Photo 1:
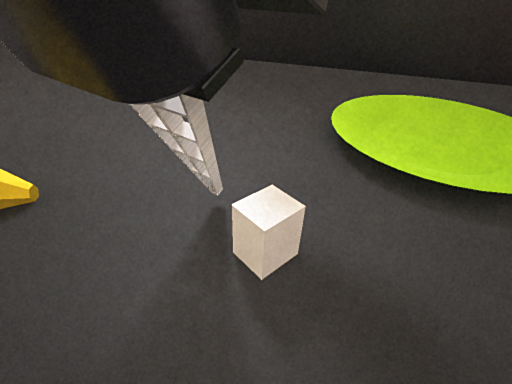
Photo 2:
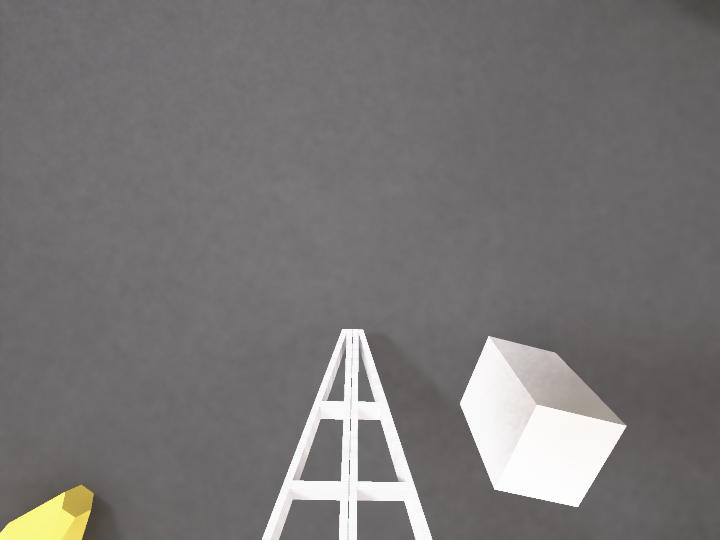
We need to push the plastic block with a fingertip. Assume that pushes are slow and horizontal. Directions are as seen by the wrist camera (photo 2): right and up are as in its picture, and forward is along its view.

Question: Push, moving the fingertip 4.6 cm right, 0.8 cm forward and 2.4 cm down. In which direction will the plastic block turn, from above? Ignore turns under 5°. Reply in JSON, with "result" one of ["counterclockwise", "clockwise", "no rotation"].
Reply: {"result": "counterclockwise"}

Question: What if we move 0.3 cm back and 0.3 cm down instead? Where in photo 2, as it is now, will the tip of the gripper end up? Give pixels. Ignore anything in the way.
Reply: [352, 345]
